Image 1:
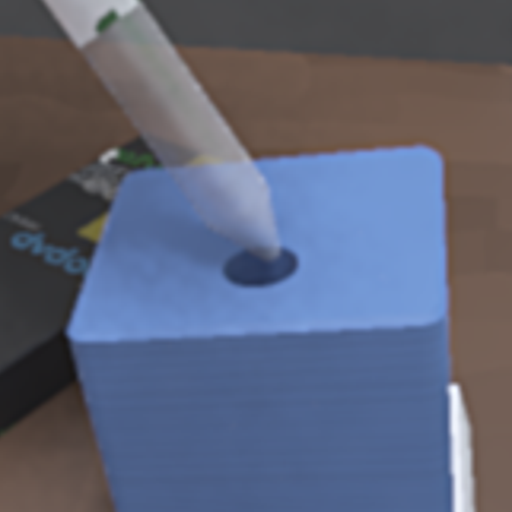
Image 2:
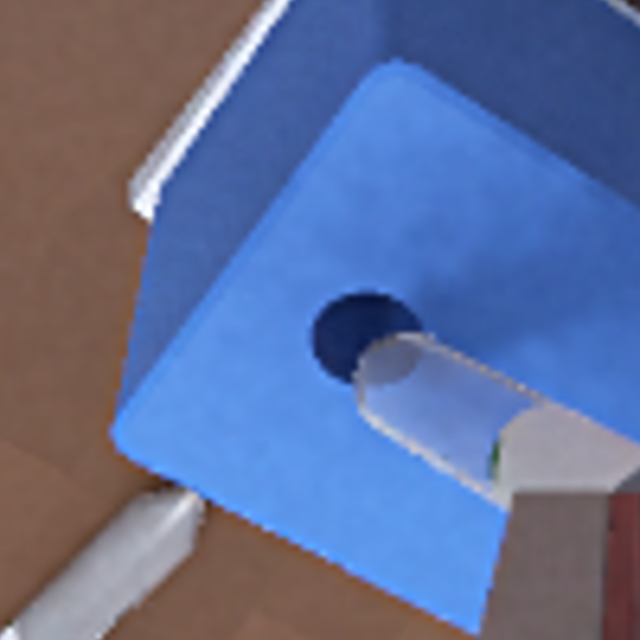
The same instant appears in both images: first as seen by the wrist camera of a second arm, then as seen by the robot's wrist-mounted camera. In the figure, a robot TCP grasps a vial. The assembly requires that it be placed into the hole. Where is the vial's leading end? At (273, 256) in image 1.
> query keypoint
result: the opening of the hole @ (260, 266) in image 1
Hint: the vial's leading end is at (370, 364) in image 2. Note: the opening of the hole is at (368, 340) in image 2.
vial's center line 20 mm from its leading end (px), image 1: (194, 144)
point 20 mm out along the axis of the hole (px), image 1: (242, 143)
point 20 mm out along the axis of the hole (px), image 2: (364, 455)
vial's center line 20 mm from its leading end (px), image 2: (449, 409)
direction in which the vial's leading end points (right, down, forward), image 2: [-0.51, -0.29, 0.81]
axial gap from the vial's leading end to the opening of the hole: 0.8 mm
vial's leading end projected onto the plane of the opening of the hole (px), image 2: (370, 360)
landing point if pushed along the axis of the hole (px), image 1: (273, 260)
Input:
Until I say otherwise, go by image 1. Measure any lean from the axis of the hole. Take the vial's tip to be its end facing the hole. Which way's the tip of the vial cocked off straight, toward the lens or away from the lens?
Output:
Toward
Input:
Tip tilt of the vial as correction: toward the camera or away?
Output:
As correction, the tip should be tilted 14° away from the camera.
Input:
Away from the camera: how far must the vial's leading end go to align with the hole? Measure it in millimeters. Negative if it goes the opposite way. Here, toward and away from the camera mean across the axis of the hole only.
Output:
-1.1
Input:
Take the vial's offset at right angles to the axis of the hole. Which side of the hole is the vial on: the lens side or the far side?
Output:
the far side
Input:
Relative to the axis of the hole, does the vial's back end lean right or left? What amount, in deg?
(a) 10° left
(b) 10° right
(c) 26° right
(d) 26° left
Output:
d
